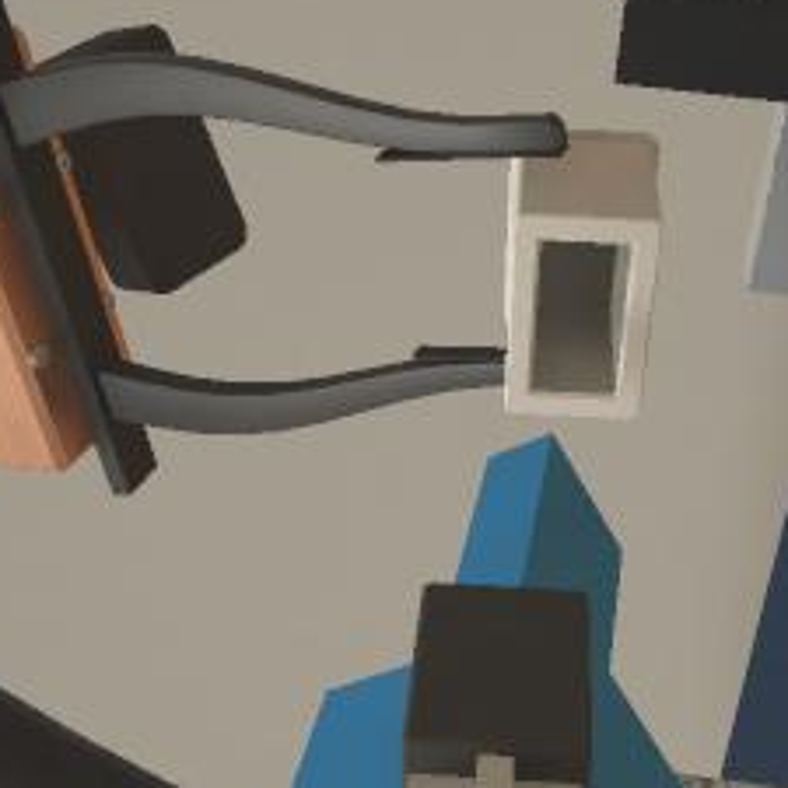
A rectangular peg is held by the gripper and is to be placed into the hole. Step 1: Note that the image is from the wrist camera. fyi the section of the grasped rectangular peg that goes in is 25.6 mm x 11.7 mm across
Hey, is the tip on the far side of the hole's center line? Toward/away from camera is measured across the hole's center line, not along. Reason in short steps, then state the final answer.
Tip at x=556, y=504, hole at x=579, y=322
Gap along the axis ≈ 29.5 mm
Pushed straight in, it lands at x=557, y=410
Its miss has a component of 87.0 px away from the camera
Scale that way ≈ 4.91 px/mm
Offset = 87.0 / 4.91 = 17.7 mm
Final answer: yes

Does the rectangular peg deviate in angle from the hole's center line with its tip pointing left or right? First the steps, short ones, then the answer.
Tip at x=556, y=504
10 mm back along its center line: x=549, y=541
If it were straight, that would be at x=556, y=541
The difference has a component of 6.4 px left
At about 6.33 px/mm, that's 6.4 / 6.33 = 1.0 mm
Its rear end leans asin(1.0 / 10) = 6° that way, so its tip points right
Final answer: right

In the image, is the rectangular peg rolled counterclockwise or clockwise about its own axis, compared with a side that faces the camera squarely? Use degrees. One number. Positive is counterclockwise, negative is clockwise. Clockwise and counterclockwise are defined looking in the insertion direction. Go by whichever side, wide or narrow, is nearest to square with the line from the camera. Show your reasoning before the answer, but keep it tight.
Across its tip, its midline runs from x=525, y=516 to x=588, y=493
Square to the camera, that would run from x=521, y=498 to x=591, y=511
So it's rolled about 36° counterclockwise
Final answer: 36

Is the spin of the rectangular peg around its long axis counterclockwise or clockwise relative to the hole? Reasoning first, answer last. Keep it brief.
Across its tip, its midline runs from x=525, y=516 to x=588, y=493
Matched to the hole, that would run from x=521, y=500 to x=592, y=508
So it's rolled about 31° counterclockwise
Final answer: counterclockwise

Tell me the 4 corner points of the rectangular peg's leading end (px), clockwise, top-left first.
x=488, y=457, x=552, y=432, x=622, y=550, x=560, y=571

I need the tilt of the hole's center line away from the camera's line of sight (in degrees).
28

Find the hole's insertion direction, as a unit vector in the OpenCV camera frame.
[0.07, -0.62, 0.78]

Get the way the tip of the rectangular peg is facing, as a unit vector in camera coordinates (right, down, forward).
[0.17, -0.61, 0.77]

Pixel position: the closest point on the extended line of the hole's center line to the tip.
x=581, y=412
